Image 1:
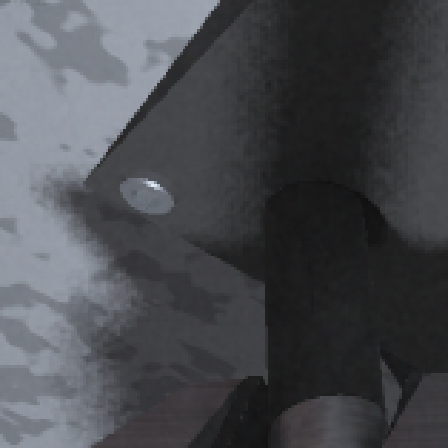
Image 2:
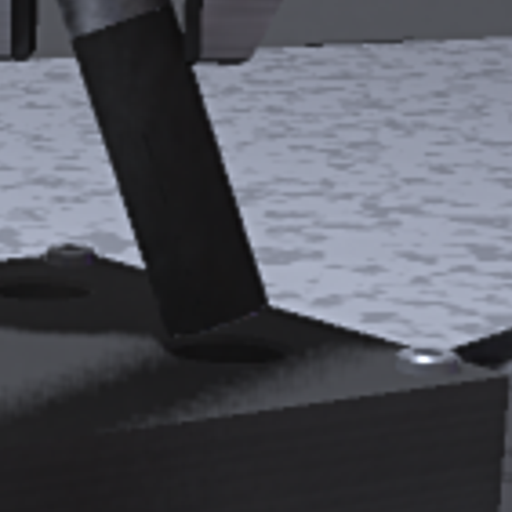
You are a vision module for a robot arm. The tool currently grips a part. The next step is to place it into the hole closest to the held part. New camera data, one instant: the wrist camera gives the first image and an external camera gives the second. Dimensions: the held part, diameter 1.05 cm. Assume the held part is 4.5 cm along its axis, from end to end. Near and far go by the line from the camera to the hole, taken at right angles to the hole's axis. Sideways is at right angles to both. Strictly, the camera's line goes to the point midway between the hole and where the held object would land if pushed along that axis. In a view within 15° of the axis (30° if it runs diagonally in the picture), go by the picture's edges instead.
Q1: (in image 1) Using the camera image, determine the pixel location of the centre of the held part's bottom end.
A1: (314, 212)
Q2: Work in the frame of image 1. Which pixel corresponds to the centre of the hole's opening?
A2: (331, 220)
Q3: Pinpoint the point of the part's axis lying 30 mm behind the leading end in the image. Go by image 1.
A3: (329, 419)
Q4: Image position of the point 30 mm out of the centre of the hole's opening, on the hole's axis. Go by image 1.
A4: (233, 420)
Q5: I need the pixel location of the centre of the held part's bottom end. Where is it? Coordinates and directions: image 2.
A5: (218, 321)
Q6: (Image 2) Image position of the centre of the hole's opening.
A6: (228, 348)
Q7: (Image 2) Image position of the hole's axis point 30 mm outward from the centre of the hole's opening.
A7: (242, 50)
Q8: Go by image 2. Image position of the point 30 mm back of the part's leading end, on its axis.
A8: (124, 32)
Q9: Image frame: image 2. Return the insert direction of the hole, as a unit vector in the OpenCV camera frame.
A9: [0.01, 0.96, 0.26]
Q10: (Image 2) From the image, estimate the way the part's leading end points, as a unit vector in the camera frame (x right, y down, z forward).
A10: [0.33, 0.94, 0.09]
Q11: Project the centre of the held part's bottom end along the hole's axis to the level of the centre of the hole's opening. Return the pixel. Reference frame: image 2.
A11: (217, 358)
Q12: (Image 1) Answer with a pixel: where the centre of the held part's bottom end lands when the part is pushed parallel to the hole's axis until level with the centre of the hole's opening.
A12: (325, 191)
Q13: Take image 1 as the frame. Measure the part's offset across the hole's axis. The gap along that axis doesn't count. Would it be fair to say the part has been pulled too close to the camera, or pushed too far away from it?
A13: pulled
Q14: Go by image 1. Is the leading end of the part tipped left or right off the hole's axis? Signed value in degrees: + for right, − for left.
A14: -19
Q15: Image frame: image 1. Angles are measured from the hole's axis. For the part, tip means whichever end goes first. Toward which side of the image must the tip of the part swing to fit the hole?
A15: Right
